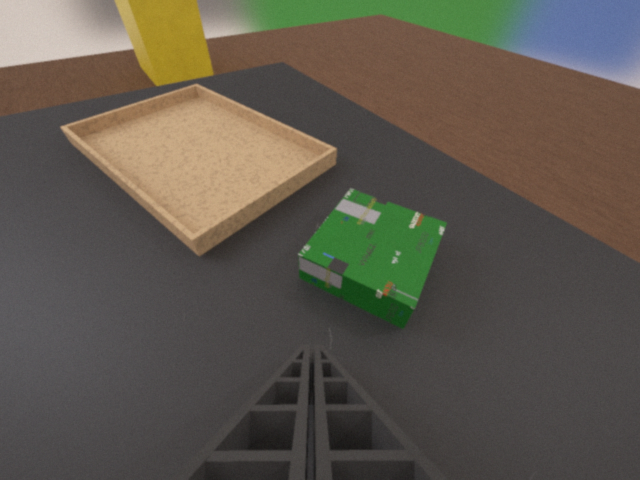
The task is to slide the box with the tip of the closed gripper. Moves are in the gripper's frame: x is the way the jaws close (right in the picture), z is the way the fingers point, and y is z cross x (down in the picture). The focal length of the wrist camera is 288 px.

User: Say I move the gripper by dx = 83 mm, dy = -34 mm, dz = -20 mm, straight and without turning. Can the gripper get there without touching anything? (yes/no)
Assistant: yes

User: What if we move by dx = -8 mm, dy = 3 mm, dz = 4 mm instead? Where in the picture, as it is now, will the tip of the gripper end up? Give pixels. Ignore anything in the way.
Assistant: [294, 365]
